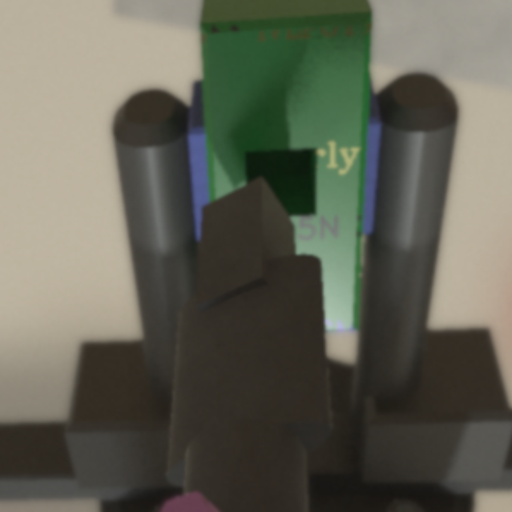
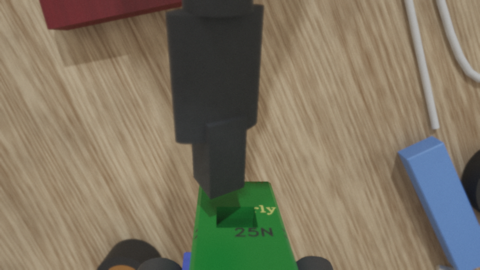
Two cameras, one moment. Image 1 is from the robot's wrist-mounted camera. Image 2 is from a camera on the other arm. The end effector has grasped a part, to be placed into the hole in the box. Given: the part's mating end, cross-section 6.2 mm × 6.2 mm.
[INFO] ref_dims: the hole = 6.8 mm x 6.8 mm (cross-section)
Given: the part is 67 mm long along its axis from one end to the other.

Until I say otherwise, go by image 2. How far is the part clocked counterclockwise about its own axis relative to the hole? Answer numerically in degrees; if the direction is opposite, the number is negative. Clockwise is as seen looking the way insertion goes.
+28.0
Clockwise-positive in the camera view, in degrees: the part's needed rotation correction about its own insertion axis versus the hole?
28.0°
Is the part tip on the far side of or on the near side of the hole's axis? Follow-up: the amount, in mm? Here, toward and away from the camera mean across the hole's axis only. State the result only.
0.1 mm to the near side
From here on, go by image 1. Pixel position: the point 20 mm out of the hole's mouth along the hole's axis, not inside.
(288,286)
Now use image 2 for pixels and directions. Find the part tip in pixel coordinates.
(218,183)
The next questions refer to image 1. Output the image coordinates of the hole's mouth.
(281,184)
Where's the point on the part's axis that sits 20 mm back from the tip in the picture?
(246,378)
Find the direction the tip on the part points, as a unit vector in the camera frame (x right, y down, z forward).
[0.06, -0.79, 0.61]
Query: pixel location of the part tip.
(248,214)
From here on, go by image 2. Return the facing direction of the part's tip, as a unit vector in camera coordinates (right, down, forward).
[-0.03, 0.86, 0.52]
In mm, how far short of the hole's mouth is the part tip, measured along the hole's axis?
6.3 mm
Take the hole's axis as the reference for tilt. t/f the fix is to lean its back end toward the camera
false
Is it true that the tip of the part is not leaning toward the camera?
Yes
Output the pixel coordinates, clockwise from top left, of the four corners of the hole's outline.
(216,206), (254,206), (258,227), (216,227)
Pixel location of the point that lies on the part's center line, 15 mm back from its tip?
(218,101)
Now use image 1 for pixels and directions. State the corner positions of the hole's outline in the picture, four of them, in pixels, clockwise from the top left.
(244,151), (317,147), (316,215), (246,219)
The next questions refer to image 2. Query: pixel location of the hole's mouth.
(236,216)
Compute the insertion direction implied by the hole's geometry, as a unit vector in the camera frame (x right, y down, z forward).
[-0.03, 0.95, 0.30]
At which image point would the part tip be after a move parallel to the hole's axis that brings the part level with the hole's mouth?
(218,216)
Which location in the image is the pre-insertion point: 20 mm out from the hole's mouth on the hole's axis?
(239,101)
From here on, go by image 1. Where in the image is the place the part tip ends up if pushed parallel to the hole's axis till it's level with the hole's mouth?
(248,186)
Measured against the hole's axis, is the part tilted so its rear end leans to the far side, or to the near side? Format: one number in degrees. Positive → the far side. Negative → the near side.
+13.5
